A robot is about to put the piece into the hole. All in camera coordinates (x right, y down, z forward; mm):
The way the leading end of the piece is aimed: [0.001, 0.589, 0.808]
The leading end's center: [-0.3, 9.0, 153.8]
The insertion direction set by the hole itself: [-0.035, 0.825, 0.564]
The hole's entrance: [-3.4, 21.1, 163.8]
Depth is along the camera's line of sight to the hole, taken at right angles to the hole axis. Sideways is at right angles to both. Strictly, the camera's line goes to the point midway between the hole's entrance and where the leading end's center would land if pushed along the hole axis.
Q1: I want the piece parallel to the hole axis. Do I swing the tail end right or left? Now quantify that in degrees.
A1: 2° right

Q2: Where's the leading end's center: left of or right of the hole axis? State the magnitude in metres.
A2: 0.0026 m right

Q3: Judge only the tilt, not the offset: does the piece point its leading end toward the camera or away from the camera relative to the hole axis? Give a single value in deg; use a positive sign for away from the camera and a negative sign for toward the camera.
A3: 20

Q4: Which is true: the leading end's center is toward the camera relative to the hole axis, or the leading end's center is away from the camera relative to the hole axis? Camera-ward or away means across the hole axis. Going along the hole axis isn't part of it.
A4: Toward
